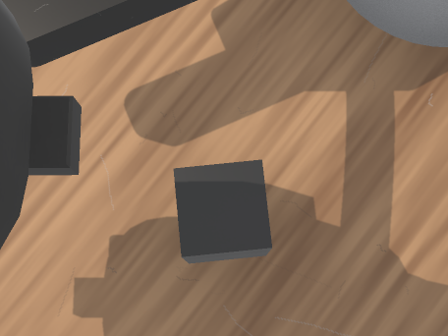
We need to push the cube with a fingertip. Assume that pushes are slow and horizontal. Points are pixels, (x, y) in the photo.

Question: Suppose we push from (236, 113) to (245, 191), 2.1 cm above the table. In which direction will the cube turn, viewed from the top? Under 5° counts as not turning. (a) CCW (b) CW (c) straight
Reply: b
